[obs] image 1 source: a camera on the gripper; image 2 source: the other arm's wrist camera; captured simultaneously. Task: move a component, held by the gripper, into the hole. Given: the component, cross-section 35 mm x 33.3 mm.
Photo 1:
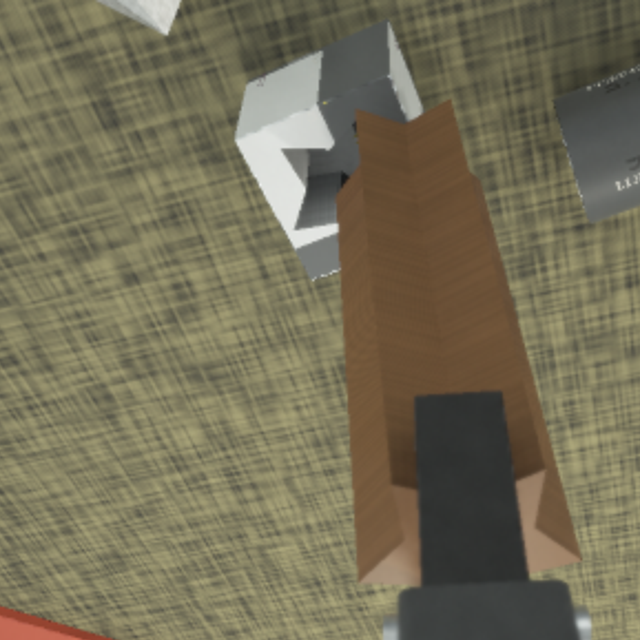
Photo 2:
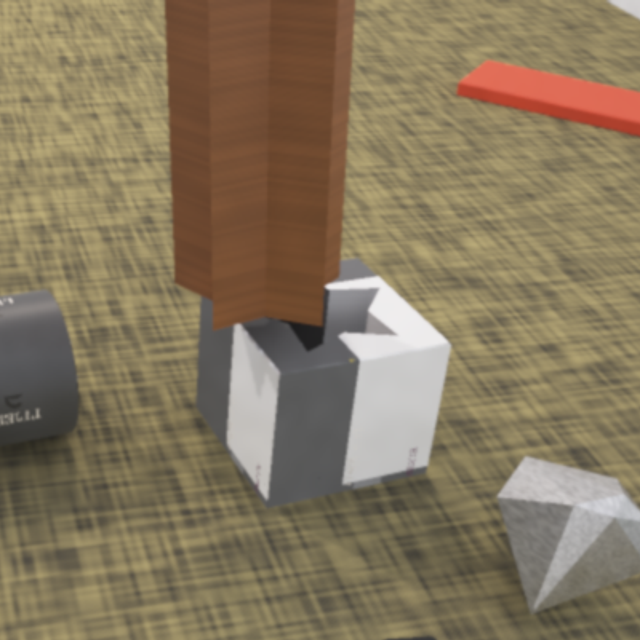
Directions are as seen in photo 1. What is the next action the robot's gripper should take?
Tilt the component's tail end 3.4° to the left, pivoting on its tip. Turn it 18.2° anticlockwise, as seen from its tail end. Move the component 14.4 mm to the left and 9.5 mm further from the camera. Then slide it straight in.

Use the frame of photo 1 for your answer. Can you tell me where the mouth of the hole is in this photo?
[347, 186]

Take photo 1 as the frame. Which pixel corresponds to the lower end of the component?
[406, 166]

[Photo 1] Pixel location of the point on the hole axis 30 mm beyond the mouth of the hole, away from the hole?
[344, 250]

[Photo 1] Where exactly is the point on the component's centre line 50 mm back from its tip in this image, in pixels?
[426, 284]

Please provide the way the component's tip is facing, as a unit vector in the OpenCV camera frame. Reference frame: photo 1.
[-0.07, -0.73, 0.68]

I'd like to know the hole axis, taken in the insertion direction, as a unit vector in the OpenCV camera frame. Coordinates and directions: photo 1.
[-0.01, -0.73, 0.68]

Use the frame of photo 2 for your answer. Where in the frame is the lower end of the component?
[260, 293]

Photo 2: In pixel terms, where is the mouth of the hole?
[322, 310]

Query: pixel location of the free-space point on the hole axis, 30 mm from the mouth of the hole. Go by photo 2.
[337, 180]

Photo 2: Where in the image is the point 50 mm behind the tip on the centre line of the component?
[263, 47]

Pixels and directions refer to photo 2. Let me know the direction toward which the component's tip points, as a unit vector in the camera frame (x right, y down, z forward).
[0.00, 0.80, 0.60]

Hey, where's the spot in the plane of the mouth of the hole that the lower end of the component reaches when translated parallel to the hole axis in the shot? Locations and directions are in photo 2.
[257, 328]

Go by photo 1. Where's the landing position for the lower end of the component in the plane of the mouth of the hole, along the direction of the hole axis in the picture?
[406, 149]

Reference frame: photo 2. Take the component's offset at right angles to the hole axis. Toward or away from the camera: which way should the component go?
Away from the camera

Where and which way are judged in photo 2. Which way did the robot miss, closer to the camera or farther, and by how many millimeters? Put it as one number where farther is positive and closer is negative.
-10.6 mm
